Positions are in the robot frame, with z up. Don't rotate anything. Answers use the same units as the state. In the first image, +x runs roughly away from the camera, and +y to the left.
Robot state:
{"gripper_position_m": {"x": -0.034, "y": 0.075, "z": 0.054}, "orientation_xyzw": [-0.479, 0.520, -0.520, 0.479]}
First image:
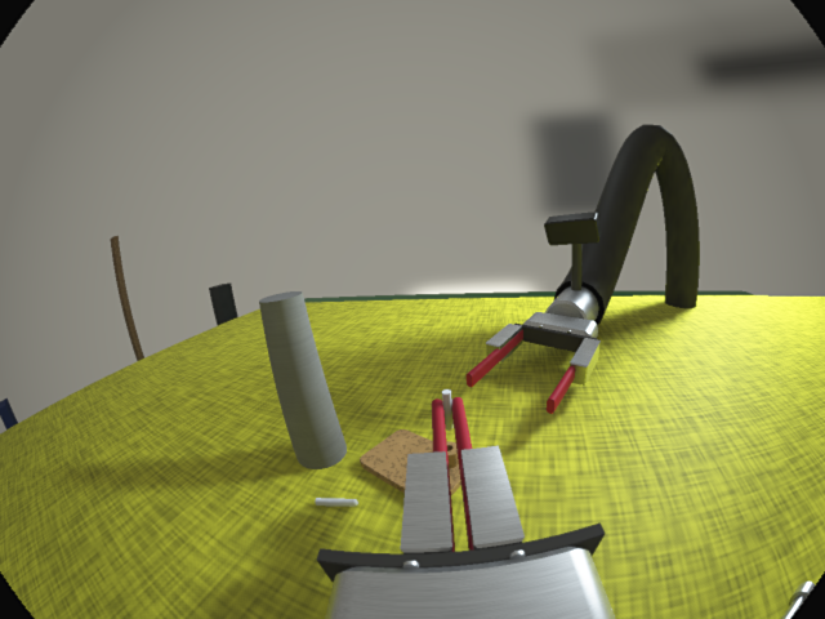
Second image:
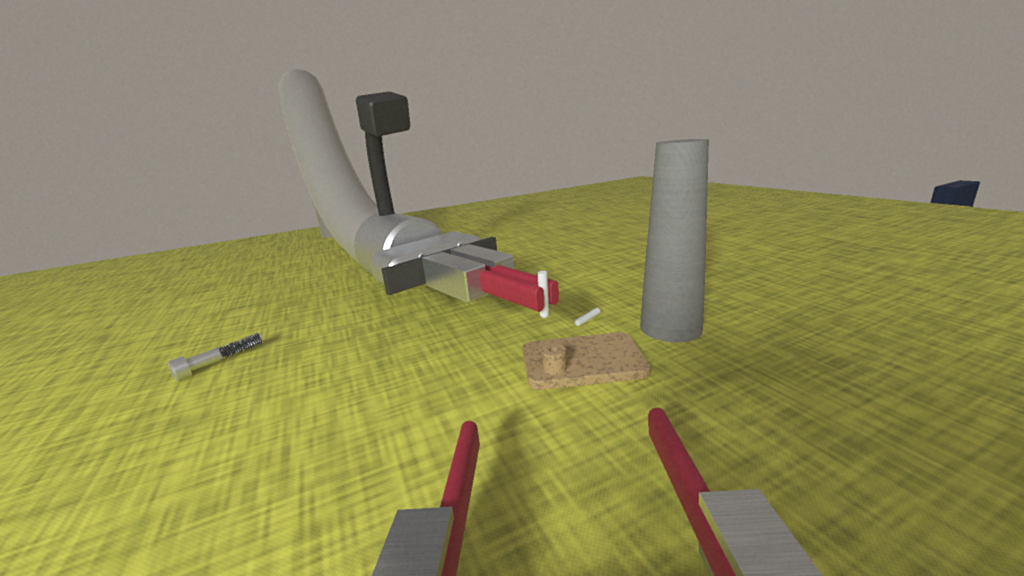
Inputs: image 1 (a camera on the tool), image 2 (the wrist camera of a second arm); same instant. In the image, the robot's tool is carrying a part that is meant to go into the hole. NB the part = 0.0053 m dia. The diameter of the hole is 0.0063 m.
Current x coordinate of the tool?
-0.034
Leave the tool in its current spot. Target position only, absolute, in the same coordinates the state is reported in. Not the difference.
{"x": -0.034, "y": 0.075, "z": 0.054}
